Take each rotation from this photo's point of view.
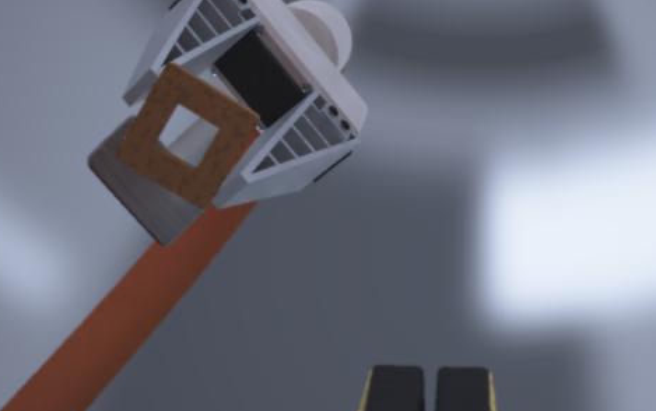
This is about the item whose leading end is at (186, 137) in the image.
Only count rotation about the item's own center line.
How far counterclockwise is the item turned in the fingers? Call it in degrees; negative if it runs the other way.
17
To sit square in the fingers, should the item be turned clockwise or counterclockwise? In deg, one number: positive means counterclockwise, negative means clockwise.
-17
